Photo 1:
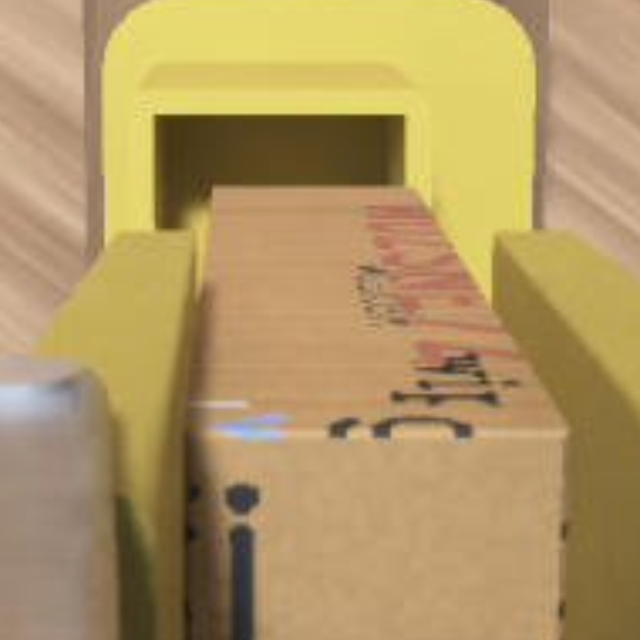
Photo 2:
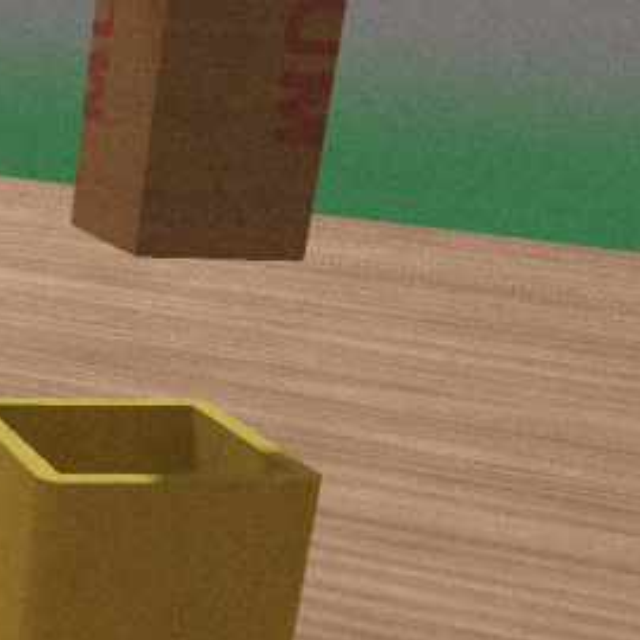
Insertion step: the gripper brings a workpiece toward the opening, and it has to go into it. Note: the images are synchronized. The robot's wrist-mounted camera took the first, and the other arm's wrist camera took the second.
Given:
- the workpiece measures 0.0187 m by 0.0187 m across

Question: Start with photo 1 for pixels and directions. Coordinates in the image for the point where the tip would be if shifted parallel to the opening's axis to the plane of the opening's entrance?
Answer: (305, 243)
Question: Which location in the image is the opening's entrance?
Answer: (279, 238)
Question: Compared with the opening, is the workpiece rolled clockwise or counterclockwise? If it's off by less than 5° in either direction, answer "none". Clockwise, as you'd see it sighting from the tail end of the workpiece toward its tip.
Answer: none
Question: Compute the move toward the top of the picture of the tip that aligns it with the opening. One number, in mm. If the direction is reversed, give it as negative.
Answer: 0.5
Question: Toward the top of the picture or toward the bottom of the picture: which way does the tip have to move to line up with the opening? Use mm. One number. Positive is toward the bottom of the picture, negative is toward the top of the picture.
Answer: -0.5
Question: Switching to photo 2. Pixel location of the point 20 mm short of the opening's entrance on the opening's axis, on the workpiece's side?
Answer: (155, 257)
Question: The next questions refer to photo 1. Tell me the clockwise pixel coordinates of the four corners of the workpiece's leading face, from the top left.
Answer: (212, 185), (414, 185), (411, 381), (213, 381)
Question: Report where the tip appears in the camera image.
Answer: (313, 284)
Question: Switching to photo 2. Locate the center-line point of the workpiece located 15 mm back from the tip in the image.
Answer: (202, 98)
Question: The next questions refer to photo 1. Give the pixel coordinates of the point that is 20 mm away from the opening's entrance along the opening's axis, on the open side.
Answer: (283, 275)
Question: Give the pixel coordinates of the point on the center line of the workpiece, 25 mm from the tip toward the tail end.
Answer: (324, 347)
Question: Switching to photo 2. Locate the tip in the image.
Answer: (182, 243)
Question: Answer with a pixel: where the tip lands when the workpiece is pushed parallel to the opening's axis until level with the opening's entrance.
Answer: (156, 438)
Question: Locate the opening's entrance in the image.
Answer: (131, 436)
